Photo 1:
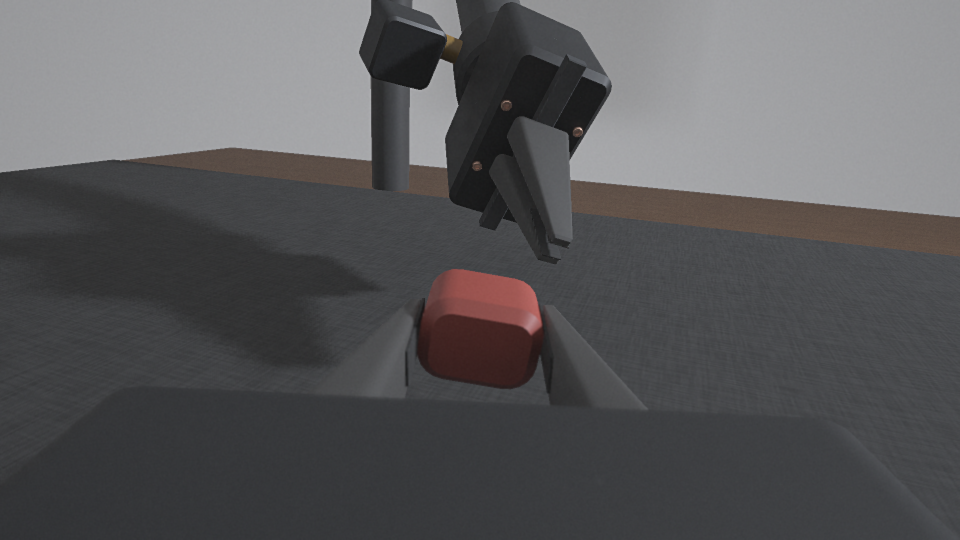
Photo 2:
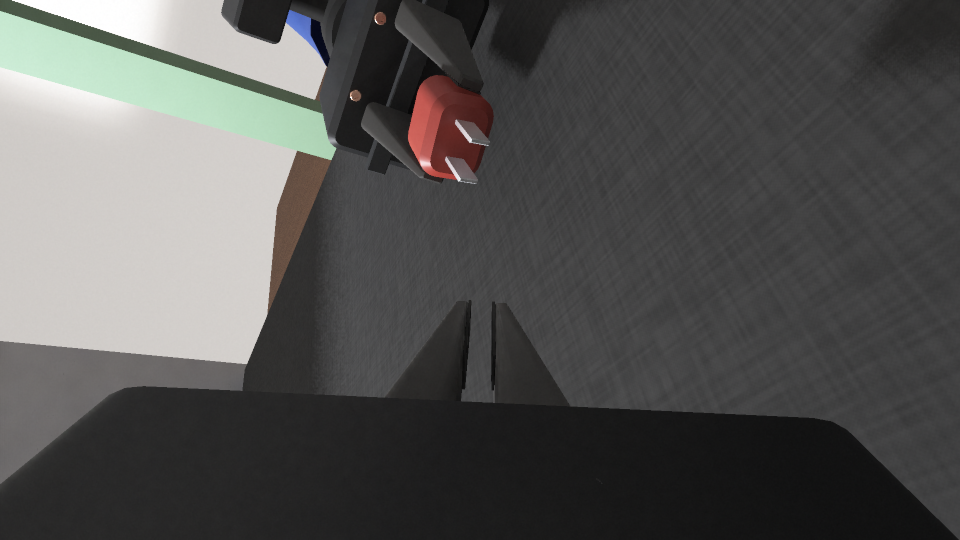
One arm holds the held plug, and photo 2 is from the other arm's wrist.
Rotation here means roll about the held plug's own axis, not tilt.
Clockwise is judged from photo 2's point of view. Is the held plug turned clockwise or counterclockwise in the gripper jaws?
Counterclockwise

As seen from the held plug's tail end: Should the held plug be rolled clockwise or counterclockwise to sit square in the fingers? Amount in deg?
Counterclockwise, 7.8 degrees

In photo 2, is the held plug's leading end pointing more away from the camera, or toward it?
Toward

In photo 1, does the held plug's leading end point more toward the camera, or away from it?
Away
